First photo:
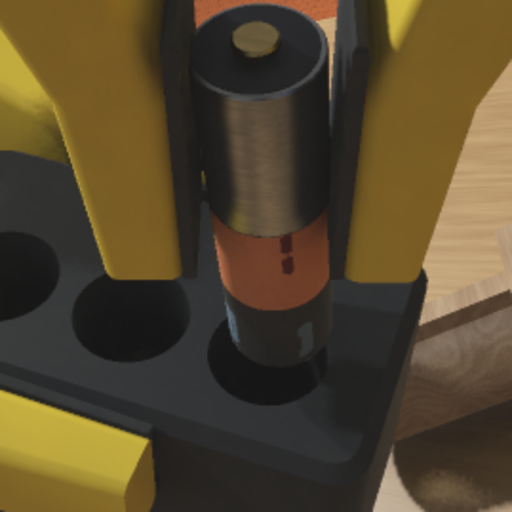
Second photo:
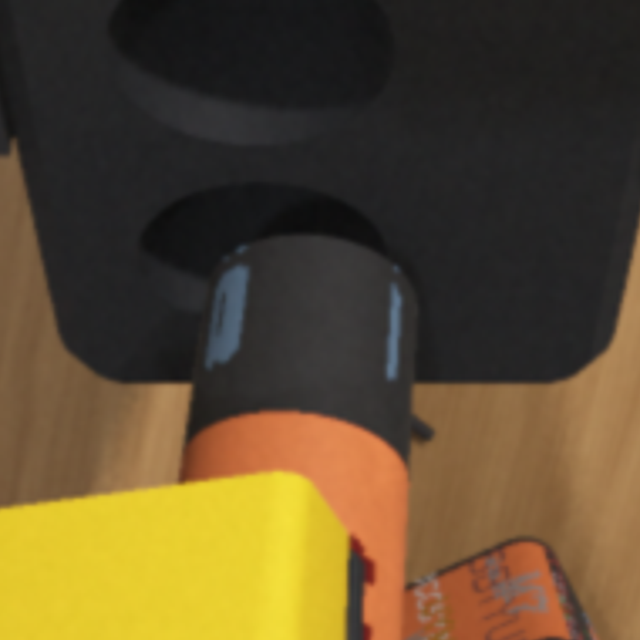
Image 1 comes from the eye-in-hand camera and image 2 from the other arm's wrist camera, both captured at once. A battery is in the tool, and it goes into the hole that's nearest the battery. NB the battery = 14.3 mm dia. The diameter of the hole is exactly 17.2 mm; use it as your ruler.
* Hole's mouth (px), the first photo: (268, 353)
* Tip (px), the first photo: (280, 324)
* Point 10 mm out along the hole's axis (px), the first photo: (269, 310)
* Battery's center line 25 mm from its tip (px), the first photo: (270, 209)
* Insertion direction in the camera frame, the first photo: [-0.02, 0.62, 0.79]
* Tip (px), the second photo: (311, 297)
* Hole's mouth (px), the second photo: (262, 259)
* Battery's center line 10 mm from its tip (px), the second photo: (299, 422)
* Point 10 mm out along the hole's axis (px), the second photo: (258, 385)
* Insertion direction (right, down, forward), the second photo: [0.00, -0.78, 0.63]
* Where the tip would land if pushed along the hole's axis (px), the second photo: (312, 265)
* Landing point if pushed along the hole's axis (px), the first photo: (280, 335)
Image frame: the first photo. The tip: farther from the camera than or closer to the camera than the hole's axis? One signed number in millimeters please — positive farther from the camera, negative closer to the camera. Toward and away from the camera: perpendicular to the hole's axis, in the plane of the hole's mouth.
+3.1
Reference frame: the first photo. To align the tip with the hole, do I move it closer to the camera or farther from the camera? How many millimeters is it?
3.1 mm closer
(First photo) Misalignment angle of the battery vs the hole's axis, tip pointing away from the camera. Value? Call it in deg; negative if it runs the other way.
+3
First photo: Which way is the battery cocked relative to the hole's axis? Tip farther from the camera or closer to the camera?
Farther
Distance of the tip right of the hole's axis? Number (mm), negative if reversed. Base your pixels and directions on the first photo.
+1.6
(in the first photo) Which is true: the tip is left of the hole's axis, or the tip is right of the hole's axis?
Right
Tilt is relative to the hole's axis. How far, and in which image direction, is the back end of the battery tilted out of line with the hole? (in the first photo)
4° to the left
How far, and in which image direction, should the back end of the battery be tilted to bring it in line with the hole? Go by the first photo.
4° to the right
